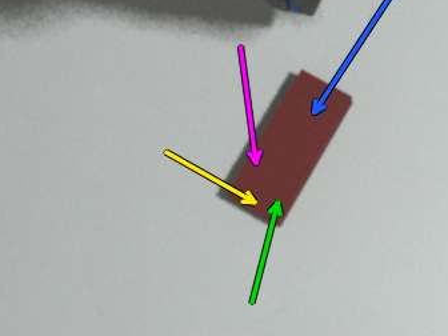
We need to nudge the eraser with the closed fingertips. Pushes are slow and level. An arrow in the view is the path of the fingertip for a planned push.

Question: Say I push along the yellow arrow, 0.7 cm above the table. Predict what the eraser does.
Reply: It slides, and turns counterclockwise by about 25° (seen from above).
